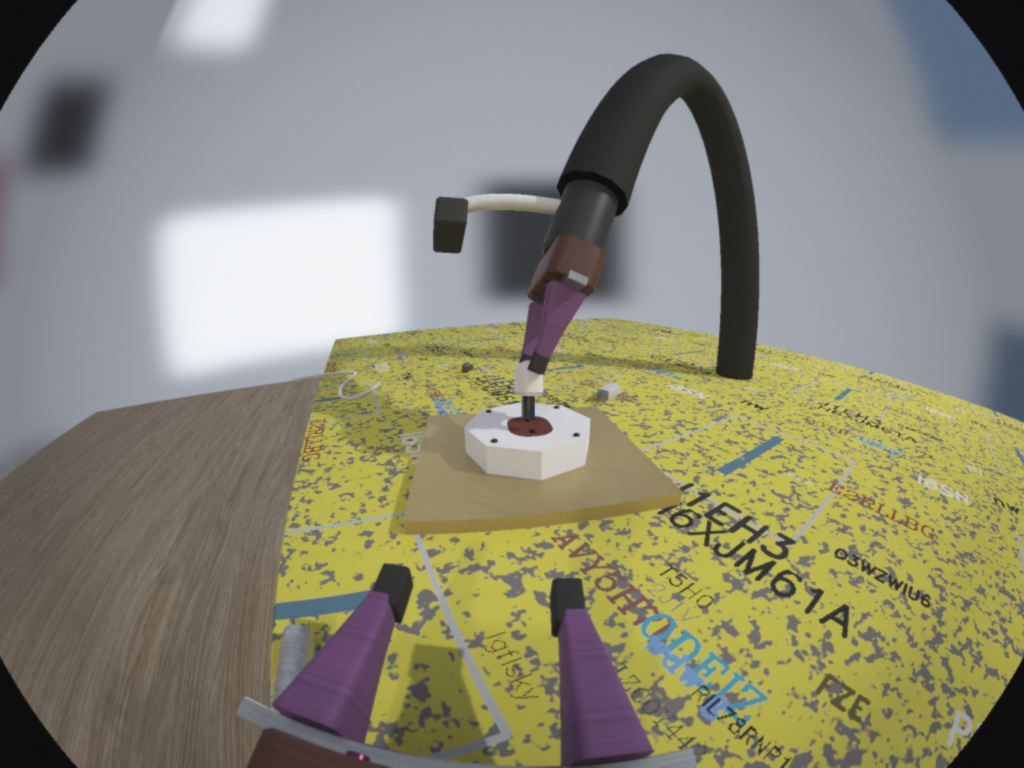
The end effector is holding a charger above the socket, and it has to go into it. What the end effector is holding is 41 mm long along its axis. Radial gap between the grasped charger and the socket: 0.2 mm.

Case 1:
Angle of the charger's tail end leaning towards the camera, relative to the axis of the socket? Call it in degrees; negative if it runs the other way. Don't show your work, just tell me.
-17

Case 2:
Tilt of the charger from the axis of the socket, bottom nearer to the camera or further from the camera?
nearer

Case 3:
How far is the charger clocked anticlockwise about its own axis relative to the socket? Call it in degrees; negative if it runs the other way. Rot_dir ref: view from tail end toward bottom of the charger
3

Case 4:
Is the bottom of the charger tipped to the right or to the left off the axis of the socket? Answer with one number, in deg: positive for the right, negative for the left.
0

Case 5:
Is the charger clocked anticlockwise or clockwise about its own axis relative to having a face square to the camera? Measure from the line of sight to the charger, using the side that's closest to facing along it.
anticlockwise

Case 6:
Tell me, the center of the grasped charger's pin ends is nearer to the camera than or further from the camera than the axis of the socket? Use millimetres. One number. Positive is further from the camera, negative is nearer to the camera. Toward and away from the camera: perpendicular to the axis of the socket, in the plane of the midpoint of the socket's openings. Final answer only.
0.0

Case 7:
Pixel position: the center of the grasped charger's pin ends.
(528, 418)

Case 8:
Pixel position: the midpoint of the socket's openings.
(529, 425)

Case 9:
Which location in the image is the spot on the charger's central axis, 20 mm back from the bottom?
(528, 391)

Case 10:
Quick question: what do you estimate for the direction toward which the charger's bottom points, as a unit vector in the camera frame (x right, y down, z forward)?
[0.00, 1.00, -0.03]

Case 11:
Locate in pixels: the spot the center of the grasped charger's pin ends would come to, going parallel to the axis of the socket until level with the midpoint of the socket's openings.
(528, 425)

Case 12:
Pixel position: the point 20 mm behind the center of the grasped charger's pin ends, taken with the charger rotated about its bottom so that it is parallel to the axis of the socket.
(527, 392)
